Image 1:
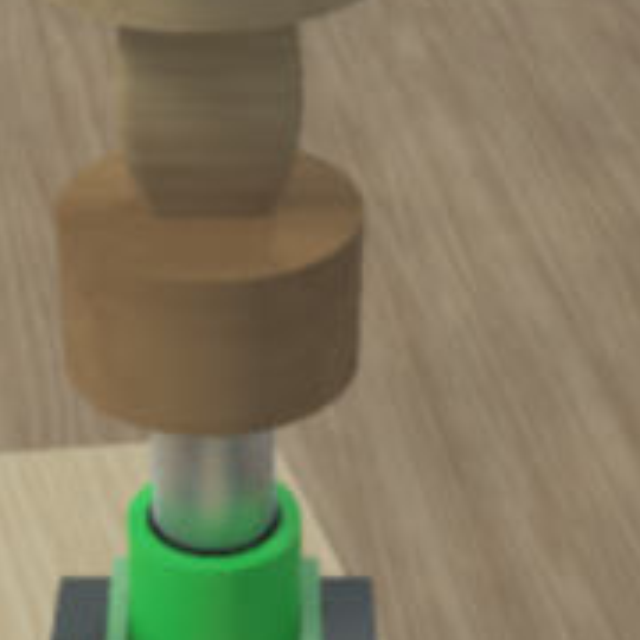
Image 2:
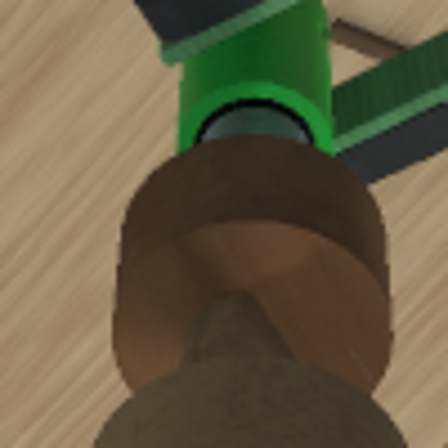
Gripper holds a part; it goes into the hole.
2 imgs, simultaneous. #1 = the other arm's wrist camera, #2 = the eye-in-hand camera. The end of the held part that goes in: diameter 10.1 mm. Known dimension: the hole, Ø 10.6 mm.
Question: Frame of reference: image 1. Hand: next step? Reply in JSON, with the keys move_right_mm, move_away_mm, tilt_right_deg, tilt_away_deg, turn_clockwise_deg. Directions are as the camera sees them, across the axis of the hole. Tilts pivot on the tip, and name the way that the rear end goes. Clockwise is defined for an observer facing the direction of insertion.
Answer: {"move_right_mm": 0.0, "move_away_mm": 0.0, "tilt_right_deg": 0, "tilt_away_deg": 0, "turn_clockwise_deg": 0}
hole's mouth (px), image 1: [214, 515]
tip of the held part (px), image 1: [214, 514]
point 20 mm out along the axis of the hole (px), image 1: [211, 308]
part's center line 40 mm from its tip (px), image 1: [208, 67]
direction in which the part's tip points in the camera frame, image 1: [0.00, 0.86, 0.52]
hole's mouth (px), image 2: [254, 150]
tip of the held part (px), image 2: [254, 151]
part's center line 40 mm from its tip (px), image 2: [251, 422]
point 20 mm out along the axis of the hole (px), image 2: [253, 274]
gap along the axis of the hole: 0.1 mm
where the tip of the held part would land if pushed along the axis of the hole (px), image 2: [254, 150]
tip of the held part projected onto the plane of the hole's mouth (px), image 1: [214, 515]
